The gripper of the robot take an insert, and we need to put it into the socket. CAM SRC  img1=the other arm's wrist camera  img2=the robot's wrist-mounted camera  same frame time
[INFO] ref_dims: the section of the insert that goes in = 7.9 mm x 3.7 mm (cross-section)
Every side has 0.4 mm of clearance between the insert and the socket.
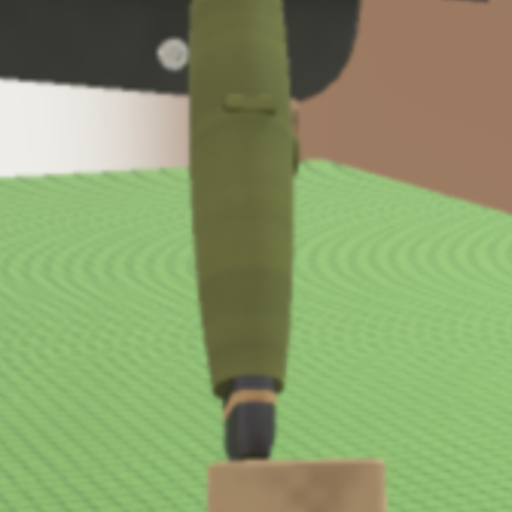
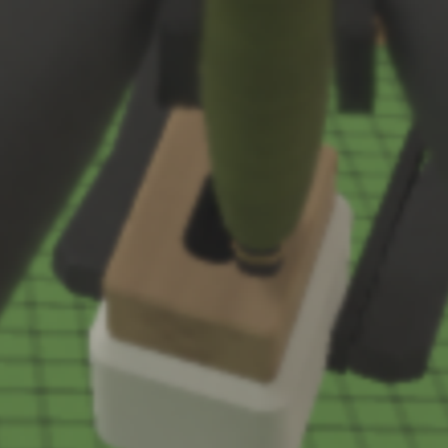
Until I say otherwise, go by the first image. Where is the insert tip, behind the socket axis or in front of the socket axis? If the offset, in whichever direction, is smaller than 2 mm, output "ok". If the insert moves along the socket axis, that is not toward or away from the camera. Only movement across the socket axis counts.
Behind
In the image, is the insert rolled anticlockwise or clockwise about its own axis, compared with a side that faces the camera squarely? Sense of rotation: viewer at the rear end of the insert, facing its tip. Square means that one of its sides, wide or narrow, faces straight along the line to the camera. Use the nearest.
Anticlockwise
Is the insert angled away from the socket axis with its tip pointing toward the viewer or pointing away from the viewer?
Toward
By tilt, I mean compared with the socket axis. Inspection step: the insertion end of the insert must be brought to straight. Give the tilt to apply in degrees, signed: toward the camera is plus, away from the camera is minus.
-4°
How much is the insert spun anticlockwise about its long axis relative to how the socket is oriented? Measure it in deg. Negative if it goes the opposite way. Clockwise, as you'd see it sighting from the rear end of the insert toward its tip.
12
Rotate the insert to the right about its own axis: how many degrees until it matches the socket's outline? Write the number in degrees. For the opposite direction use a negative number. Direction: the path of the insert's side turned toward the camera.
-12
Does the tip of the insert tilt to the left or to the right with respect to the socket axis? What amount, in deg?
Right, 1 degree
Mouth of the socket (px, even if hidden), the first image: (297, 480)
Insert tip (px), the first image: (250, 462)
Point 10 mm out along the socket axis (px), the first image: (295, 364)
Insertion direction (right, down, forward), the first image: [0.01, 1.00, -0.09]
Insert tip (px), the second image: (261, 243)
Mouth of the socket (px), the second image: (223, 214)
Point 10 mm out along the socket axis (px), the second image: (223, 141)
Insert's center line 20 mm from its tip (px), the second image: (265, 106)
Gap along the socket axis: 2.2 mm
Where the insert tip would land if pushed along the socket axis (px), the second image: (261, 258)
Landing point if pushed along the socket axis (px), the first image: (251, 487)
